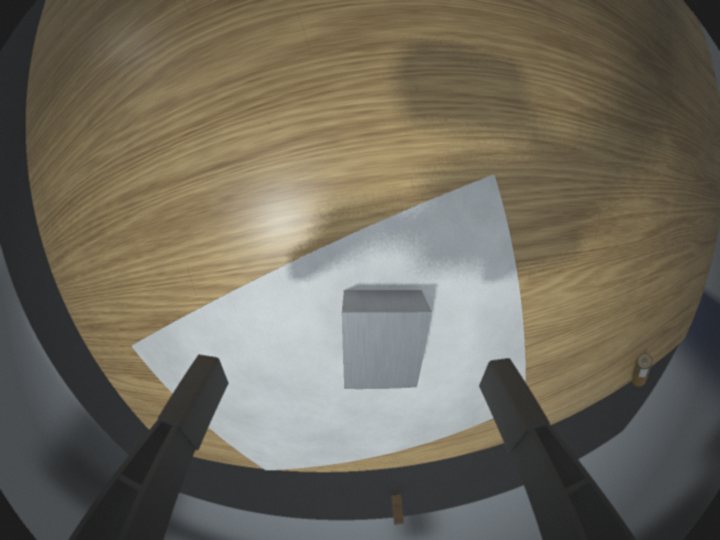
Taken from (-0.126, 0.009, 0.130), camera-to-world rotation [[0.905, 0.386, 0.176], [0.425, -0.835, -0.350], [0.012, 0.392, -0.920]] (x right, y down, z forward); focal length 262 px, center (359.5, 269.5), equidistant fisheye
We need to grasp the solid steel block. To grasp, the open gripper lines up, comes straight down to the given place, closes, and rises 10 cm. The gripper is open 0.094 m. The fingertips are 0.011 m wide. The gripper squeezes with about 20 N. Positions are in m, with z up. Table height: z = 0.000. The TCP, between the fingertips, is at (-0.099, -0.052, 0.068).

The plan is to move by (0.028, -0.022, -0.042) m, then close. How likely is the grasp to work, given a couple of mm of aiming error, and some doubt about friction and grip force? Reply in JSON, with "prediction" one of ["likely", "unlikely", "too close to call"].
{"prediction": "unlikely"}

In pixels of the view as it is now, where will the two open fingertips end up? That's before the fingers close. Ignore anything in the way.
(297, 361) and (465, 359)

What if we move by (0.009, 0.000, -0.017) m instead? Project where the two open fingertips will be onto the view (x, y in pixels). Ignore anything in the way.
(260, 350) and (482, 350)

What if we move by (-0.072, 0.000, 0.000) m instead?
(91, 291) and (288, 306)

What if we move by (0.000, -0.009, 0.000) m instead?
(222, 385) and (467, 390)

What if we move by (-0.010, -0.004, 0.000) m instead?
(201, 365) and (457, 375)

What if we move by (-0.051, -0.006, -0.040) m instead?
(171, 282) and (351, 287)

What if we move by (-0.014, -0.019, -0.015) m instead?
(206, 362) and (418, 373)
